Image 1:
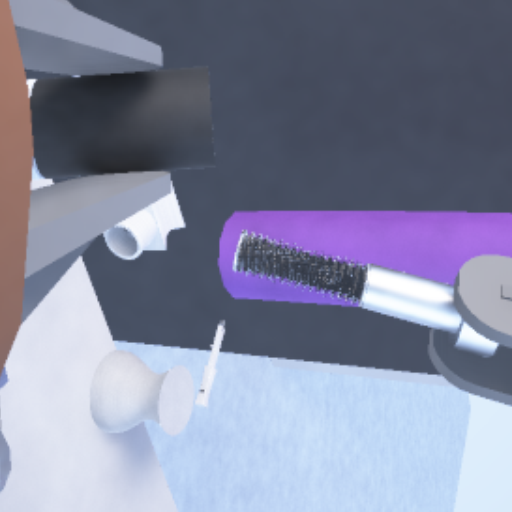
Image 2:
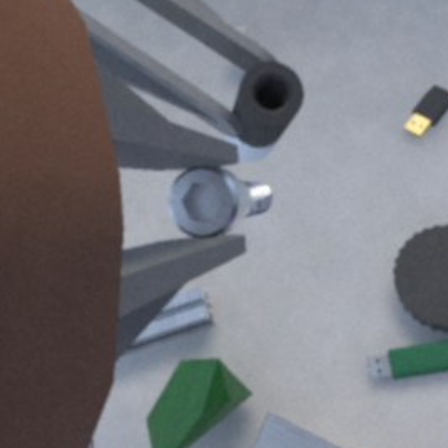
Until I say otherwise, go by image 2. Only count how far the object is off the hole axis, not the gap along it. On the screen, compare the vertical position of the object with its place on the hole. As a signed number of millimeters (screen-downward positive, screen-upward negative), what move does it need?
-34 mm
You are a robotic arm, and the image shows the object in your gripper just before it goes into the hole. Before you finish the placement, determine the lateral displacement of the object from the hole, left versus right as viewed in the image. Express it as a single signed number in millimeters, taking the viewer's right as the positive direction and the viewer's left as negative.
-5 mm
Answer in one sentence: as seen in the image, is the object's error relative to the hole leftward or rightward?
Its error is leftward.
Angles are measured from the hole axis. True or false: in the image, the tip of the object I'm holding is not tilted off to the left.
True
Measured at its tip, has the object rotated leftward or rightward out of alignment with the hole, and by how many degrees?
Rightward, 18°
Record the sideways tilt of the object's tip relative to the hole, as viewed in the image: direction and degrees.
Right, 18°
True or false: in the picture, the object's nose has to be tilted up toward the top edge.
False
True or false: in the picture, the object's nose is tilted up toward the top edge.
True
